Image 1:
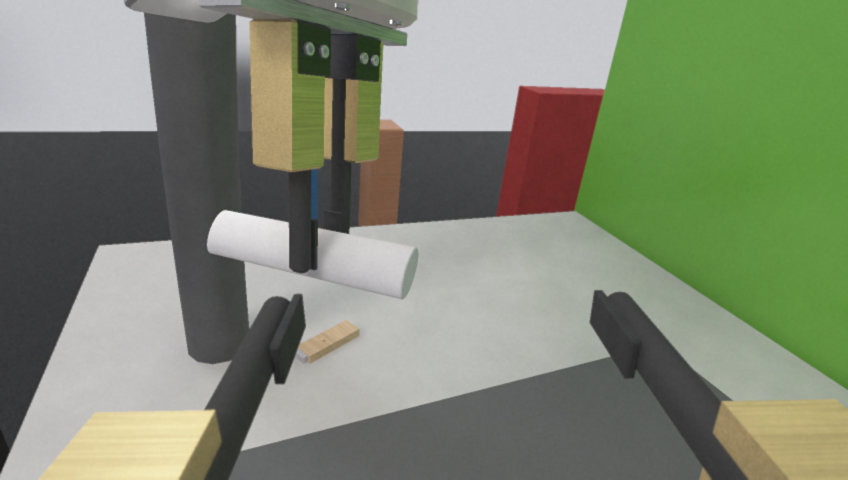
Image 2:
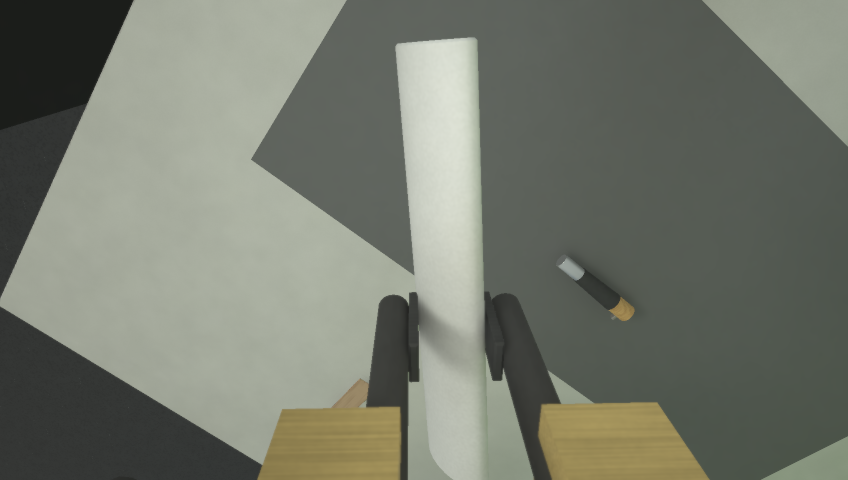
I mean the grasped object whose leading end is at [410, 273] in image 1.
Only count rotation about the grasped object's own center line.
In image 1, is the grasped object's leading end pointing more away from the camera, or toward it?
toward
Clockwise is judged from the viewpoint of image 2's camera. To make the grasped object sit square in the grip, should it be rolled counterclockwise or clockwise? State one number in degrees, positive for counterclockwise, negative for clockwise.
-32
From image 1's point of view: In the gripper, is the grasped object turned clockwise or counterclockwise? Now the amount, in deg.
clockwise, 32°
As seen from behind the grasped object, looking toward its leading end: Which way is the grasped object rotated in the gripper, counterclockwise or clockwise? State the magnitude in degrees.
counterclockwise, 32°
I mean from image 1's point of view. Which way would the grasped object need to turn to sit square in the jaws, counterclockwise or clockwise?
counterclockwise
